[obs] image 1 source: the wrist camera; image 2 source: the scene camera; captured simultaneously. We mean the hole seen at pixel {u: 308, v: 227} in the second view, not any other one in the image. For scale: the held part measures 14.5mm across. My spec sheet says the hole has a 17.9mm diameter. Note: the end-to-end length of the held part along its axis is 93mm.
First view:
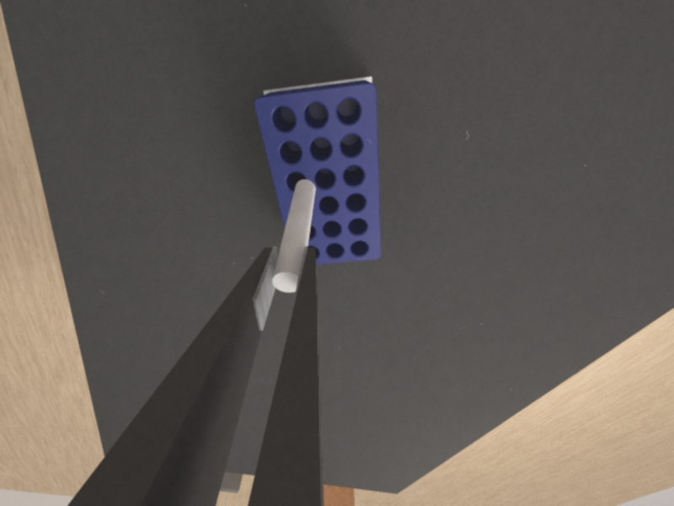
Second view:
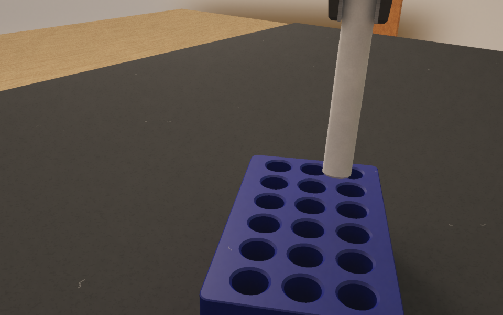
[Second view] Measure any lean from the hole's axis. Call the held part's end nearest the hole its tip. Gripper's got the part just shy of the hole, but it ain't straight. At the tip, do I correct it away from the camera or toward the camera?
Away
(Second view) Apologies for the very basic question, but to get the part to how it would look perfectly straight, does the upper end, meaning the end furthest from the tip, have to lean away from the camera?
No
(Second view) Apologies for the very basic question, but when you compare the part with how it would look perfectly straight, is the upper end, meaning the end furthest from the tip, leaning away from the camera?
Yes
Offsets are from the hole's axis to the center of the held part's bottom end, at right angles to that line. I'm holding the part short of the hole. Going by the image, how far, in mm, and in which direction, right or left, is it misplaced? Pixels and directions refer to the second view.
12 mm, right
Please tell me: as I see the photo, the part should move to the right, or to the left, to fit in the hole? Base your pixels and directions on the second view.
To the left
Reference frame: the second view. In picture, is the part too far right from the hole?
Yes
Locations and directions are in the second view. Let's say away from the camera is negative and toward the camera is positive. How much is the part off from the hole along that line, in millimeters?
+9 mm
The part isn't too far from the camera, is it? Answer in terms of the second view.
No, it isn't.
